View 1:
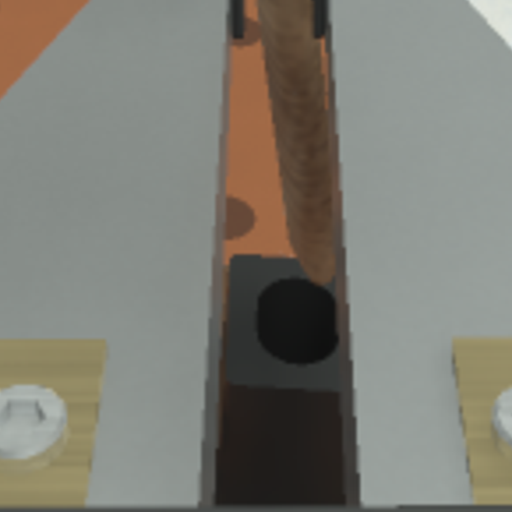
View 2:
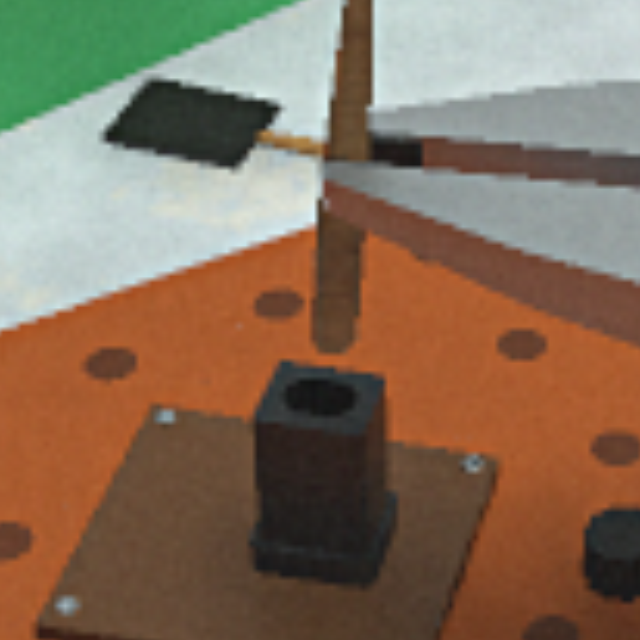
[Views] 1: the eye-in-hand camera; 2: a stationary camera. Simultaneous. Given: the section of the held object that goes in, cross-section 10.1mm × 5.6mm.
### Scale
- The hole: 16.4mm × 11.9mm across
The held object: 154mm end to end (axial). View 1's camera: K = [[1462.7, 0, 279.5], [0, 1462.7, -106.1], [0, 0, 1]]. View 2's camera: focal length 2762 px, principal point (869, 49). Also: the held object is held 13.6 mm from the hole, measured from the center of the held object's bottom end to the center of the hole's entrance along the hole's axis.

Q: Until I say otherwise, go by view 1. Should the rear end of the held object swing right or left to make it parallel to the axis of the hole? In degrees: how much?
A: 9.6° right
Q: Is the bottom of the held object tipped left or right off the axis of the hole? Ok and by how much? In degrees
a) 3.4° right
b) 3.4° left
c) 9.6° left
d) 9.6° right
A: d
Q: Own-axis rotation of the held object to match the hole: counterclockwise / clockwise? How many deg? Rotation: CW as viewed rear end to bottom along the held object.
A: 21.8° clockwise
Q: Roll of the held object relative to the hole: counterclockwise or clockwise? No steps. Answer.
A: counterclockwise
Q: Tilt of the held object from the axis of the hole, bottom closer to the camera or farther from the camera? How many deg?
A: 8.8° farther
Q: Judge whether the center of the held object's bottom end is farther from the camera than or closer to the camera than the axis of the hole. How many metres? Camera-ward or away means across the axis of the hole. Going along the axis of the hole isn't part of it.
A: 0.0026 m closer
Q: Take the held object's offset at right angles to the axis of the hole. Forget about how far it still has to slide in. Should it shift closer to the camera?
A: No
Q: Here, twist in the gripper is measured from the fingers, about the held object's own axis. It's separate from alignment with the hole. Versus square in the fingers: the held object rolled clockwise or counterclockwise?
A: counterclockwise
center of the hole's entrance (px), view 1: (297, 319)
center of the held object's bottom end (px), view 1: (317, 266)
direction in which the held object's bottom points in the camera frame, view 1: [0.09, 0.78, 0.62]
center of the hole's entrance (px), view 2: (320, 397)
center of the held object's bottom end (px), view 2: (332, 347)
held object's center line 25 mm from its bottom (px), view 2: (338, 274)
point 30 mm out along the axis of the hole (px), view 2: (315, 290)
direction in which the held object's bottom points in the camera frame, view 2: [-0.18, 0.69, 0.70]
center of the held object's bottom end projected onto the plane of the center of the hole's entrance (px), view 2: (334, 395)
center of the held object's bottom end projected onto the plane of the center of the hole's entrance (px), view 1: (307, 335)
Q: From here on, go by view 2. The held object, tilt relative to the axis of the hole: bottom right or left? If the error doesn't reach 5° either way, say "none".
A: none
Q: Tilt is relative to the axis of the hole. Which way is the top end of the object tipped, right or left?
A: It's tipped right.
